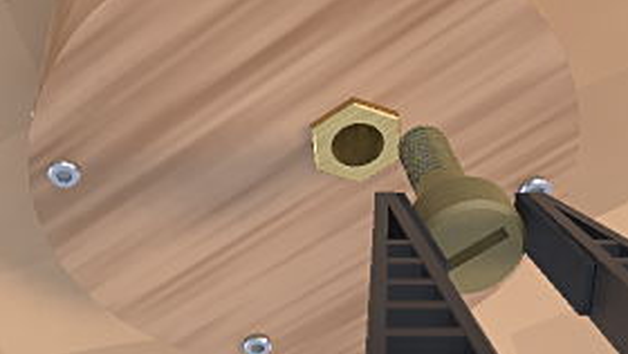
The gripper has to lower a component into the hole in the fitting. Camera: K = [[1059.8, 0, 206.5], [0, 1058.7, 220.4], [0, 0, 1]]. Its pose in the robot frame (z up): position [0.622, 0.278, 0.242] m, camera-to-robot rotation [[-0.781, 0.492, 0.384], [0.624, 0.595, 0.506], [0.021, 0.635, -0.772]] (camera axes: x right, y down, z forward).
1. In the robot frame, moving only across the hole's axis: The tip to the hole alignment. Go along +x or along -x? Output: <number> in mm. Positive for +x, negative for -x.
12

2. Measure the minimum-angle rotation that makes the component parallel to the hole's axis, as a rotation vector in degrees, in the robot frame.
[-5, 6, 0]

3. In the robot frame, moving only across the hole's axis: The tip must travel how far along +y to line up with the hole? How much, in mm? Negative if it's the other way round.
-2

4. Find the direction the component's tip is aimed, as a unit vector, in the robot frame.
[0.10, 0.08, -0.99]

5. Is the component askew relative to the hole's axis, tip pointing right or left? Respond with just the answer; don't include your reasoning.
Left

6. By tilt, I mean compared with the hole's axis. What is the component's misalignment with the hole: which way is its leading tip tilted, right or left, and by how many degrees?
Left, 4 degrees

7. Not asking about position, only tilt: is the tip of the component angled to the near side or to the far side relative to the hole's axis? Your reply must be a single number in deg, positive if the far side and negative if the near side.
6

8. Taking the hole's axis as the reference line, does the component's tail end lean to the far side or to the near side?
Near side

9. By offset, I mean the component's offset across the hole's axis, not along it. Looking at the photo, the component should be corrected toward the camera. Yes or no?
No
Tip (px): (421,146)
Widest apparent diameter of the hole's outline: 54 px
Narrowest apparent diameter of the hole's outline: 43 px
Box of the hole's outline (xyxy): [330, 123, 384, 166]
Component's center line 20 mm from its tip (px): (446,198)
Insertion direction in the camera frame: [-0.02, -0.64, 0.77]
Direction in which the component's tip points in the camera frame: [-0.05, -0.53, 0.85]
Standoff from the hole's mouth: 8 mm
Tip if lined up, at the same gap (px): (363,169)
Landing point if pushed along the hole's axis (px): (414,121)
